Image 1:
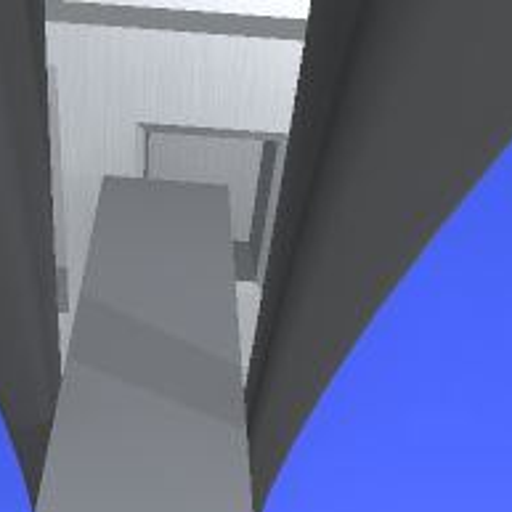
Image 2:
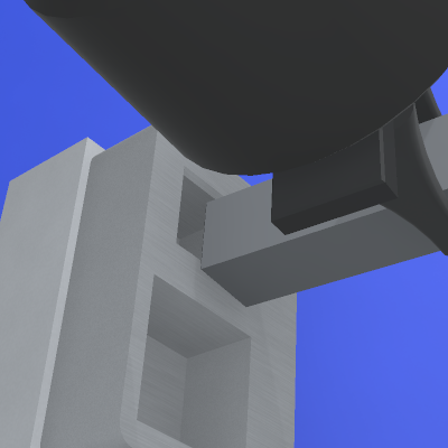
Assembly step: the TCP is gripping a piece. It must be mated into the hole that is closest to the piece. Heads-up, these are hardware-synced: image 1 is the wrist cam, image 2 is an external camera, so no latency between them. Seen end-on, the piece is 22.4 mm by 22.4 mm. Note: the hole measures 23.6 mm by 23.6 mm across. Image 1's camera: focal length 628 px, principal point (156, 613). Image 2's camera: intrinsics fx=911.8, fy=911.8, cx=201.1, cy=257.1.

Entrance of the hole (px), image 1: (204, 215)
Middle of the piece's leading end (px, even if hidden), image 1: (162, 244)
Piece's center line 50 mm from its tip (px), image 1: (151, 406)
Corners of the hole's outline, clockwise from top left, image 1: (144, 134), (279, 144), (256, 285), (140, 277)
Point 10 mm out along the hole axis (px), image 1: (205, 234)
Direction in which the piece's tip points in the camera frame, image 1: [0.04, -0.82, 0.58]
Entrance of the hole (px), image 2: (211, 226)
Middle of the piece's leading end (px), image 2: (224, 255)
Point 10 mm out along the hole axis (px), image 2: (239, 214)
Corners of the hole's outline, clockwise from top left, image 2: (187, 172), (239, 213), (235, 279), (180, 241)
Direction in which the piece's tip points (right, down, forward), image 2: [-0.82, 0.27, 0.51]
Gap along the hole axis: 1 mm
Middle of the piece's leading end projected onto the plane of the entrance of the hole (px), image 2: (221, 257)
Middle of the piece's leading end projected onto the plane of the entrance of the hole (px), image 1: (162, 242)

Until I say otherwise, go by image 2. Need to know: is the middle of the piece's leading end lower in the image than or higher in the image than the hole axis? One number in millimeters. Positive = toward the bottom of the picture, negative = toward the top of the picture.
9

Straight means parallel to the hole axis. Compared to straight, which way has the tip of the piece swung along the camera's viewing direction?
Toward the camera

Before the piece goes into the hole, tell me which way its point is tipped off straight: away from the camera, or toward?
Toward

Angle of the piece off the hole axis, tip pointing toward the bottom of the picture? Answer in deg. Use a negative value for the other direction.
-4

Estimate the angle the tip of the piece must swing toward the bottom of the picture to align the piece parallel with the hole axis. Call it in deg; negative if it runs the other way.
4

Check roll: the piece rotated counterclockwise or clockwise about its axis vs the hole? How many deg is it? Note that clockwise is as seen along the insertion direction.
Clockwise, 1 degree
